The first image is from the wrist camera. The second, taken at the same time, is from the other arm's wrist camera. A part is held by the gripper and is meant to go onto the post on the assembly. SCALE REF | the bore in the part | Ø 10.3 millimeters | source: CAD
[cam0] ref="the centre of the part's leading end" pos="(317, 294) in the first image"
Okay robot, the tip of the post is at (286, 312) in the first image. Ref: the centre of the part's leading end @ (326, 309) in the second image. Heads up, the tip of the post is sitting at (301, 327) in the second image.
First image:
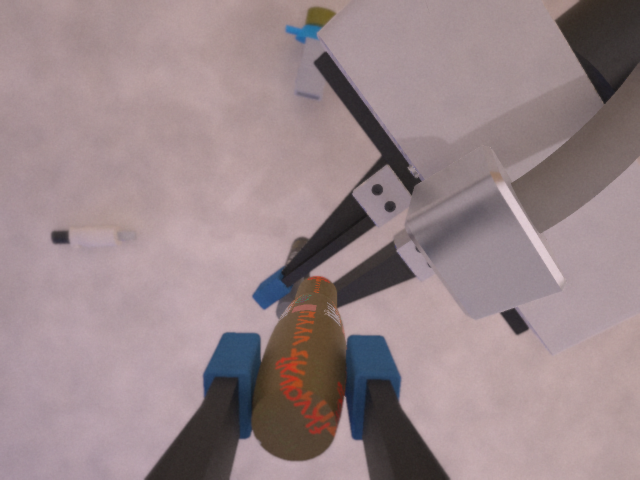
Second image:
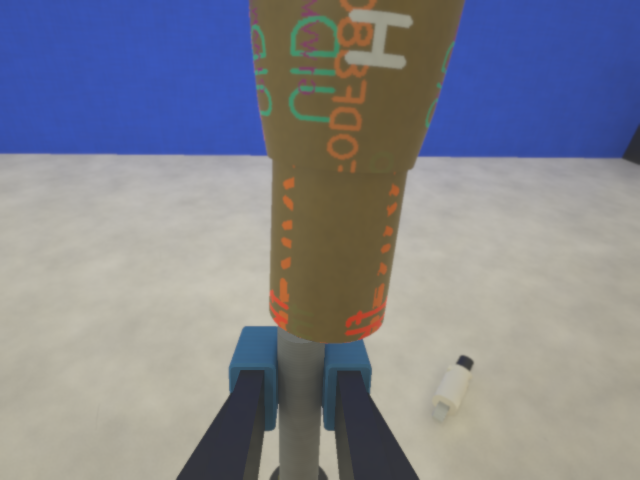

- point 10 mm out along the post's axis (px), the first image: (284, 322)
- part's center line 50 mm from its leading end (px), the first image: (303, 371)
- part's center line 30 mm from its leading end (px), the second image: (350, 43)
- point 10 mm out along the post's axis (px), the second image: (302, 283)
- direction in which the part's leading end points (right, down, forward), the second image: [-0.07, 0.93, 0.37]
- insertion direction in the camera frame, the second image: [-0.03, 0.92, 0.40]
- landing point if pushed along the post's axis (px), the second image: (321, 407)
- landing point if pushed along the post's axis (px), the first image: (317, 279)
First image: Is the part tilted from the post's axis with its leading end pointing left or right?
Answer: right
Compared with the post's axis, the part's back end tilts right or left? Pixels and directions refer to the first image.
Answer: left
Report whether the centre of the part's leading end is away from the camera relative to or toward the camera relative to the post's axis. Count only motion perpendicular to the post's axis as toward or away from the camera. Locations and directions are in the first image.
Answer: toward
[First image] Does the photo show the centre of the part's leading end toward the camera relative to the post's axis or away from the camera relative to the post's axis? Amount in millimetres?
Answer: toward, 16.5 mm
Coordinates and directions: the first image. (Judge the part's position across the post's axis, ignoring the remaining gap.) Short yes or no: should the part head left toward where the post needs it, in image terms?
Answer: Yes
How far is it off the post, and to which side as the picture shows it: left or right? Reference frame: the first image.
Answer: 10.7 mm to the right
